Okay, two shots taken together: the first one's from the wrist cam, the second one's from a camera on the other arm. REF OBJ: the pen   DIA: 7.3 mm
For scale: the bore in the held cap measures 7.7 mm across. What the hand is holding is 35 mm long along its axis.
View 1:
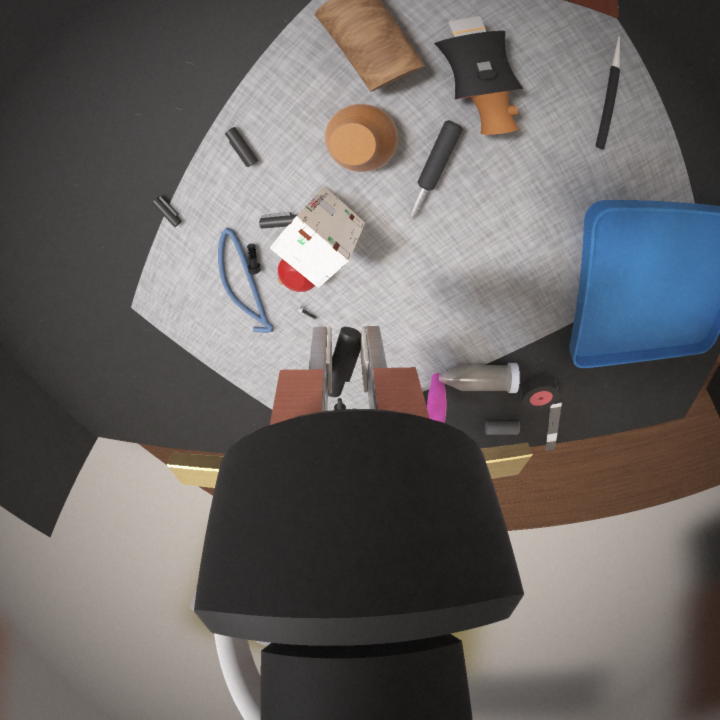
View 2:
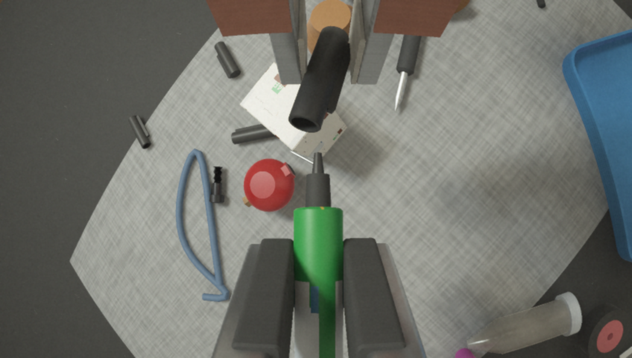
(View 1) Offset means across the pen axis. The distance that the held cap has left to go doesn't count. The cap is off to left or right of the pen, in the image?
Left
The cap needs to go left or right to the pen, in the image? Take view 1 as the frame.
Right
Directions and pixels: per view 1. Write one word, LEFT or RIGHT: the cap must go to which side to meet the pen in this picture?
RIGHT
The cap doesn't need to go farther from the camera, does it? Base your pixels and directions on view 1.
Yes, it does.
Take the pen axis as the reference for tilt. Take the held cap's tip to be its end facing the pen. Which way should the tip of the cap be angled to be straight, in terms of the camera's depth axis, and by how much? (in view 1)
Away from the camera, 8°
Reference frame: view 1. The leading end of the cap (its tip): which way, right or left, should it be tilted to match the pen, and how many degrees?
Right, 16°
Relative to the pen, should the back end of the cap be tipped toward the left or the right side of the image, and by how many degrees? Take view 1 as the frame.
Toward the left side, 16 degrees
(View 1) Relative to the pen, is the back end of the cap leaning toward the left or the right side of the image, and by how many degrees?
Toward the right side, 16 degrees
